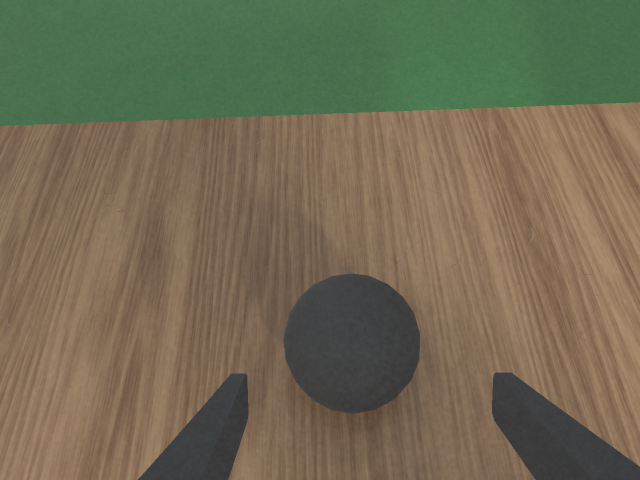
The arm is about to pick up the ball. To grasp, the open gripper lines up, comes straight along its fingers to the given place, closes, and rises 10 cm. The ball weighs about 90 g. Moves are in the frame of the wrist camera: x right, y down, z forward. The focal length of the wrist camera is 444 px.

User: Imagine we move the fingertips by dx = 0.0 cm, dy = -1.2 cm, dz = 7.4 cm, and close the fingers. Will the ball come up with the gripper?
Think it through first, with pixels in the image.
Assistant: Open fingertips: (278, 301) and (422, 300)
Their height above the table: 7.7 cm
Way in: clear.
Between the pads: nothing. They close 0.9 cm short of it.
Answer: No.
